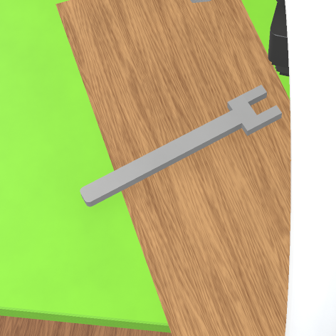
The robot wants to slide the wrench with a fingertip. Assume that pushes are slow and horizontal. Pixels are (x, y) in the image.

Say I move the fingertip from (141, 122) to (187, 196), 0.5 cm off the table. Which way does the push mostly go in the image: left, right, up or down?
down

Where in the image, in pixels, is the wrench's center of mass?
(189, 143)

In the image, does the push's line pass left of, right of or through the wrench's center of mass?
Left of it

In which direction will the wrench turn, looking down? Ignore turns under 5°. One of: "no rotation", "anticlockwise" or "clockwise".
anticlockwise
